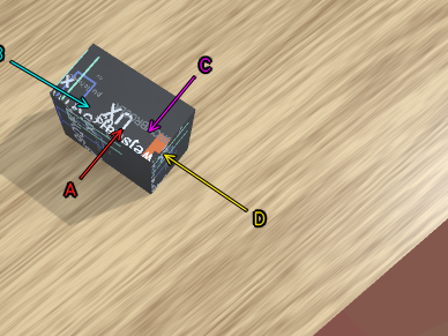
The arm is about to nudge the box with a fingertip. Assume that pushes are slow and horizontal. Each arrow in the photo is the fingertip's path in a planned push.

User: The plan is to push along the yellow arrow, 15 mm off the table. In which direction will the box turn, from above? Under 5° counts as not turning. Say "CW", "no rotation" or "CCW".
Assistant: no rotation
